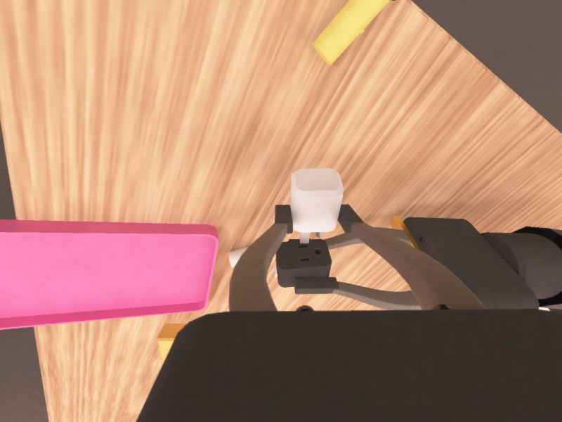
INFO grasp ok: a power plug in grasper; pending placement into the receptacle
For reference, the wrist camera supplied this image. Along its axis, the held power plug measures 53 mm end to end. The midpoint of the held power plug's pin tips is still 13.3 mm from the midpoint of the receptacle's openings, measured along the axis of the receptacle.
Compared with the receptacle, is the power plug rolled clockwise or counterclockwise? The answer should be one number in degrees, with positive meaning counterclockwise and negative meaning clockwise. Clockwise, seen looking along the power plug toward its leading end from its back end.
-5
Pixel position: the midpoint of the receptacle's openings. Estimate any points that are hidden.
x=310, y=251
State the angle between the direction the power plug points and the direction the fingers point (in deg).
65 degrees
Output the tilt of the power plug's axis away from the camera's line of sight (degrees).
40 degrees
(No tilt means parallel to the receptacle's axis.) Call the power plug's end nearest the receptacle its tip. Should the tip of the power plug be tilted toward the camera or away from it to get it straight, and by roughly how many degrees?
Toward the camera, 3°
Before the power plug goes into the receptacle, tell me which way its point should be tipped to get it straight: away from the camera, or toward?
Toward
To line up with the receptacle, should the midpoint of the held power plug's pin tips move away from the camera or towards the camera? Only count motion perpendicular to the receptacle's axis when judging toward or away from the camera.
Towards
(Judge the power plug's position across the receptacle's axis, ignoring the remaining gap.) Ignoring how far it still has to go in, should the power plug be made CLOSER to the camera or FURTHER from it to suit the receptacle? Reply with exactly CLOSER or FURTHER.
CLOSER
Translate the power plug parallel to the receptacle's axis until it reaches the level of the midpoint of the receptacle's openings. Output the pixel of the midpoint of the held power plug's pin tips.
x=309, y=247
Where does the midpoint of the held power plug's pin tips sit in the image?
x=310, y=235
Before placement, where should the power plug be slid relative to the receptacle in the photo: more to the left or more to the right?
It should be slid more to the right.
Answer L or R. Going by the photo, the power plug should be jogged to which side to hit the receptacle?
R
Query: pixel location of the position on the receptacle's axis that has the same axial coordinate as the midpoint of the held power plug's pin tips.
x=311, y=240
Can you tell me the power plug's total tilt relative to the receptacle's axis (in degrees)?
3 degrees
